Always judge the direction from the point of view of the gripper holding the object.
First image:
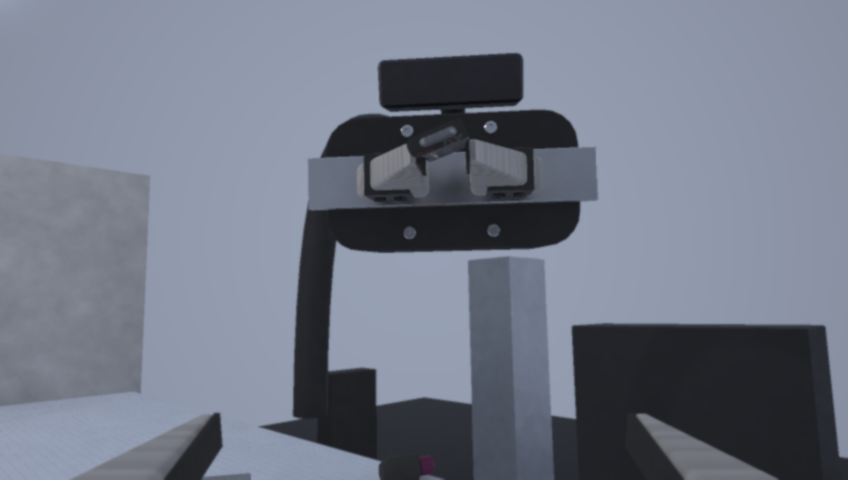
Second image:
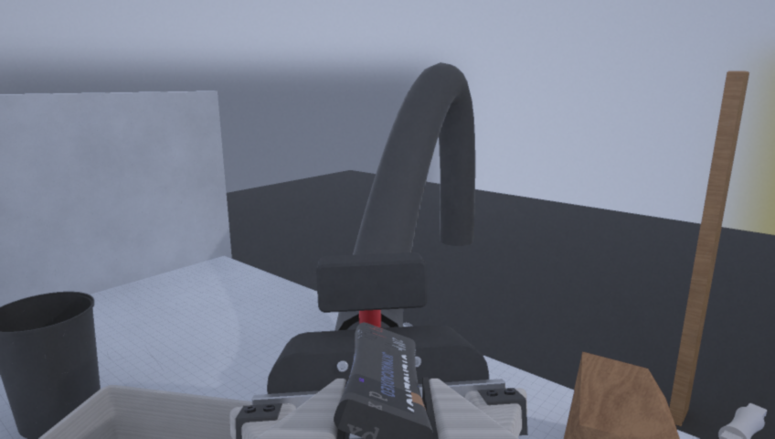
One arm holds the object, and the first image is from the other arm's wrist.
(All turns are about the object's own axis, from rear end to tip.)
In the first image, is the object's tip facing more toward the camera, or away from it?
toward
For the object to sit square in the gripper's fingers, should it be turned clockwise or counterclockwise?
counterclockwise
